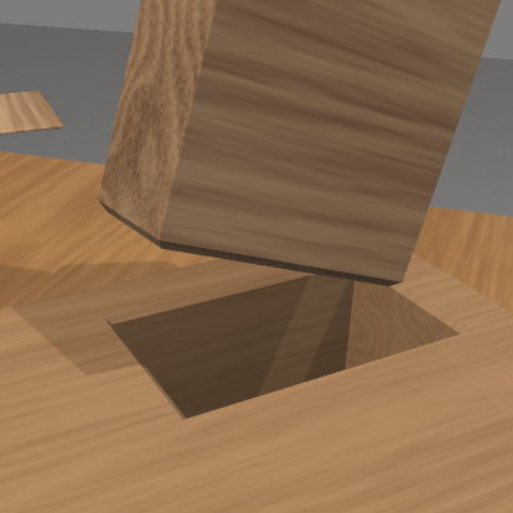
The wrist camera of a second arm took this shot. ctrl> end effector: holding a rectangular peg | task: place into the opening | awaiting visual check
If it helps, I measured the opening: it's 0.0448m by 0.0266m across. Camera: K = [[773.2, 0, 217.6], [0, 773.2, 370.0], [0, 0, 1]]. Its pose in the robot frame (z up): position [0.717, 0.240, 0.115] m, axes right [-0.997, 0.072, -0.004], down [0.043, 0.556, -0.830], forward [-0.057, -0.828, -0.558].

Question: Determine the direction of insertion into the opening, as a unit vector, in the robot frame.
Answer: [0.00, 0.00, -1.00]
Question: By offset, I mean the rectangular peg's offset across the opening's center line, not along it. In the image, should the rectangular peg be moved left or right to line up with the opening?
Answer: Right
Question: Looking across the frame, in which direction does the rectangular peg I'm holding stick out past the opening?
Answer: To the left.
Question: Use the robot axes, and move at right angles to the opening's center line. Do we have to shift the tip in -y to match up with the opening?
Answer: no
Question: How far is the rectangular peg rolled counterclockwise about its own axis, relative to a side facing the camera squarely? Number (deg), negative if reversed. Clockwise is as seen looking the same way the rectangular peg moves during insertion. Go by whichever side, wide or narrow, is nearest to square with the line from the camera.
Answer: 33
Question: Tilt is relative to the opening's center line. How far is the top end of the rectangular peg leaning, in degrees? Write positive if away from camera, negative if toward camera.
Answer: +16°
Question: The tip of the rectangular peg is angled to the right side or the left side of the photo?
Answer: It is angled to the left side.
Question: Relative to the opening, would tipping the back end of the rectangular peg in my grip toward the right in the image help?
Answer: No
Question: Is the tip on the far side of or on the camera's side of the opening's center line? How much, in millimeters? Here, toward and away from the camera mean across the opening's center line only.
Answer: 2.0 mm to the far side
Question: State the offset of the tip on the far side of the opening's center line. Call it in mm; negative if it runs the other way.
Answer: 2.0
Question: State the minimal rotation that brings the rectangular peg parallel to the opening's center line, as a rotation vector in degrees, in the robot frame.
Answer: [-14, 16, 0]
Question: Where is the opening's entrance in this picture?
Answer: (285, 323)
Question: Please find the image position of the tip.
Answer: (250, 249)
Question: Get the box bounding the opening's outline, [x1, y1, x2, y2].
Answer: [112, 258, 462, 413]
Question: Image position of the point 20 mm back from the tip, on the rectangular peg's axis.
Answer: (290, 107)
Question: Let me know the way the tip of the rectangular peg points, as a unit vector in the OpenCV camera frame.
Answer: [-0.26, 0.92, 0.31]
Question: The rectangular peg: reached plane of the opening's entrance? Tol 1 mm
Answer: no
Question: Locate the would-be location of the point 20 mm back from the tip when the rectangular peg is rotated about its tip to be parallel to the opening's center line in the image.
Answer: (253, 107)
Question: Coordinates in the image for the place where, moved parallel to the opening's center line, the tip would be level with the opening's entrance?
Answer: (249, 315)
